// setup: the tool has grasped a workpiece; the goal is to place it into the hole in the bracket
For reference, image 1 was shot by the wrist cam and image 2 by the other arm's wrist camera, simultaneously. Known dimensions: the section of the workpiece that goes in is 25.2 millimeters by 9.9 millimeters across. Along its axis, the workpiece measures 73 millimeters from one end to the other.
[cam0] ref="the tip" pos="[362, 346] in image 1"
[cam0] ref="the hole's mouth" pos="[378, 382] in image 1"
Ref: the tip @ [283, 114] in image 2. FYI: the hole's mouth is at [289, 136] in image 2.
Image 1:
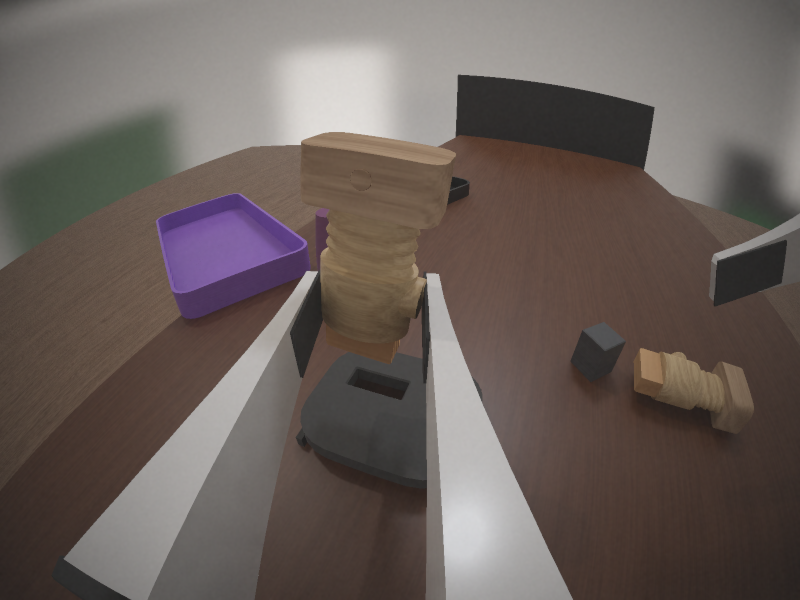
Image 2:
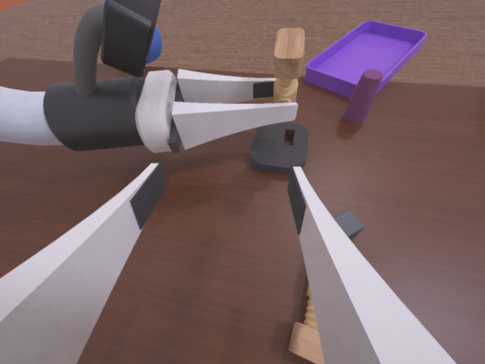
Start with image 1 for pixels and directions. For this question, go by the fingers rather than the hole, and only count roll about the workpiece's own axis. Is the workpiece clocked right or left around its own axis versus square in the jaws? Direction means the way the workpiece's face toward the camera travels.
left

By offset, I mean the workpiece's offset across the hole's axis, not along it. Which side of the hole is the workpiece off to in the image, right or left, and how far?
Left, 5 mm

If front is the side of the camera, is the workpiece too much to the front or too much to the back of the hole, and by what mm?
Too much to the front, 8 mm.

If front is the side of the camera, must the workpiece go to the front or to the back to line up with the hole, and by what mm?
To the back, 8 mm.

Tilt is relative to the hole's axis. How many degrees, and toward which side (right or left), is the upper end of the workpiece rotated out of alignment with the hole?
6° to the right

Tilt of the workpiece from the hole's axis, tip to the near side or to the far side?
far side

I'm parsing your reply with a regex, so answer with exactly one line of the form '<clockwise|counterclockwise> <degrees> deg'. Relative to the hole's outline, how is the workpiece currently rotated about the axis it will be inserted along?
counterclockwise 3 deg
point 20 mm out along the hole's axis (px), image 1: [376, 349]
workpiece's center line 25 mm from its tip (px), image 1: [366, 291]
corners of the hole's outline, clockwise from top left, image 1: [356, 367], [409, 382], [401, 399], [346, 383]
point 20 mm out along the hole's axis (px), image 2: [291, 122]
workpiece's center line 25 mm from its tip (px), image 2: [284, 94]
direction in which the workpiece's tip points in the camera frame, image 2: [0.10, 0.47, 0.88]
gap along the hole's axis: 30 mm
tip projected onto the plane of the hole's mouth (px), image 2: [280, 135]
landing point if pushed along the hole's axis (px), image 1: [367, 398]

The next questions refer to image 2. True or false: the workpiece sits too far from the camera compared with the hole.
True

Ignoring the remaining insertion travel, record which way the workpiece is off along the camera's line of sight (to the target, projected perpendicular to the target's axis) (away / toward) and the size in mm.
Away, 1 mm

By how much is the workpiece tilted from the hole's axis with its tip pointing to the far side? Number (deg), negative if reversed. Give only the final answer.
7

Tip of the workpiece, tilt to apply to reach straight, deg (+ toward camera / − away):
7°
